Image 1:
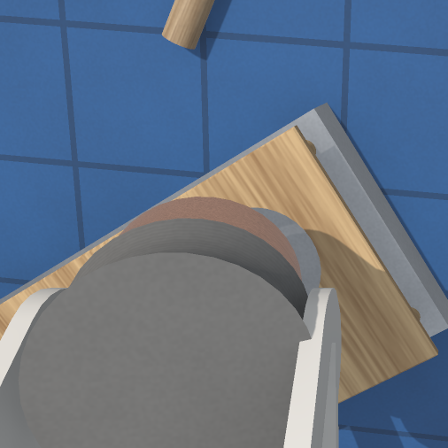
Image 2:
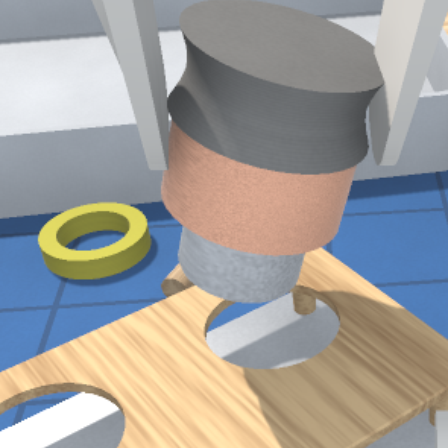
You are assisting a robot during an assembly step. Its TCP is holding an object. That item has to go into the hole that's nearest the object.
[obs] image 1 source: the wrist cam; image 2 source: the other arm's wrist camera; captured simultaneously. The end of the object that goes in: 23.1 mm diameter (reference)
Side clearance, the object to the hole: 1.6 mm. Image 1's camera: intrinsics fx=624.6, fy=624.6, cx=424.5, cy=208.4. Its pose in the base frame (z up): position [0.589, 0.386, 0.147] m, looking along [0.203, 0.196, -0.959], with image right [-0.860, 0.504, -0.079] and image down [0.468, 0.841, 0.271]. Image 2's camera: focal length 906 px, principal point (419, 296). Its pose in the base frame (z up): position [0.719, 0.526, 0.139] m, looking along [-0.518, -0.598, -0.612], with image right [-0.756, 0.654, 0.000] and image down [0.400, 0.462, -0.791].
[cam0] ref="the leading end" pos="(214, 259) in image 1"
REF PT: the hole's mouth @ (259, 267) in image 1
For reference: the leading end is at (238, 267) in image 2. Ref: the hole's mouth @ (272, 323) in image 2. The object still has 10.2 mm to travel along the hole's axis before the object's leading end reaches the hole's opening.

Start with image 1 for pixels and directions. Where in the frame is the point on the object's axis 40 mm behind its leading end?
(183, 362)
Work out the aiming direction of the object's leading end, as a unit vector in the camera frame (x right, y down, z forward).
[-0.21, -0.27, 0.94]
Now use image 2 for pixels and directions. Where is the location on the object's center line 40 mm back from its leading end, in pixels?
(281, 75)
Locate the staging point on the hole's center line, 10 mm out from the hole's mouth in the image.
(267, 282)
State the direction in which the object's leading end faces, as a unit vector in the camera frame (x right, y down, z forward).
[-0.29, 0.79, 0.54]
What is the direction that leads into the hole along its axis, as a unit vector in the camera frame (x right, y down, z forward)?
[0.00, 0.79, 0.61]
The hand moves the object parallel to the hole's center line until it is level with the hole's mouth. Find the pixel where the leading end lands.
(244, 309)
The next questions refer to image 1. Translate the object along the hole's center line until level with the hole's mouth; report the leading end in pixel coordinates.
(233, 242)
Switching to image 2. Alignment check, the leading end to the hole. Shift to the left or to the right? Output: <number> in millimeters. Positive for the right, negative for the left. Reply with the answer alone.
5
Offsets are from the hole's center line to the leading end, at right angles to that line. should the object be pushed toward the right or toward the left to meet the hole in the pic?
toward the right
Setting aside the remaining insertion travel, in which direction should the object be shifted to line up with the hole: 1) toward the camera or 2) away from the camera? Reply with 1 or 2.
1
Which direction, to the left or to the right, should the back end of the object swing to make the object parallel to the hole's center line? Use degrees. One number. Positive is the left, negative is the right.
17
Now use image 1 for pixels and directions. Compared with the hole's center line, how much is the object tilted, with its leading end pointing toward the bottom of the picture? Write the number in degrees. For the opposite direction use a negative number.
0
